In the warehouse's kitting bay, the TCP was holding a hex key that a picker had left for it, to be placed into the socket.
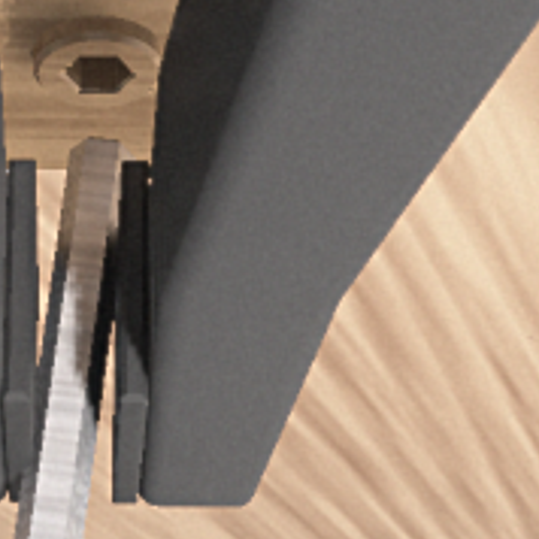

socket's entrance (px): (98, 75)
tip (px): (103, 150)
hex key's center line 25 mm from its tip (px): (51, 513)
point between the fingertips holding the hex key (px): (75, 395)
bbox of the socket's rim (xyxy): [65, 58, 130, 91]
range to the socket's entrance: 13.5 cm
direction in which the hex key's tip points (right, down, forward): [0.14, -0.98, 0.17]
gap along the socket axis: 6.0 mm
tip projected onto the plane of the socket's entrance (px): (104, 68)
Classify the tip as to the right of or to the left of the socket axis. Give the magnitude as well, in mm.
right, 0.4 mm
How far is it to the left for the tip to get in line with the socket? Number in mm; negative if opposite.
+0.4
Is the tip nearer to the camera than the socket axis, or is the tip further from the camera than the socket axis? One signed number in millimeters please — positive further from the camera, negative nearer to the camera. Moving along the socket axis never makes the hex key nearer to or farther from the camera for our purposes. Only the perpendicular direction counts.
-0.8
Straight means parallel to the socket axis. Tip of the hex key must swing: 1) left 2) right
1
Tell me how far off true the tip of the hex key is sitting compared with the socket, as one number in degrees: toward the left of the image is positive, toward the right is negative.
-7°
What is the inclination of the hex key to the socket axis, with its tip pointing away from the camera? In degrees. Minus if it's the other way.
-3
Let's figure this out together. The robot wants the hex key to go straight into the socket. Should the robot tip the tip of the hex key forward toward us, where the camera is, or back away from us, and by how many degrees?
Back away from us, 3 degrees.
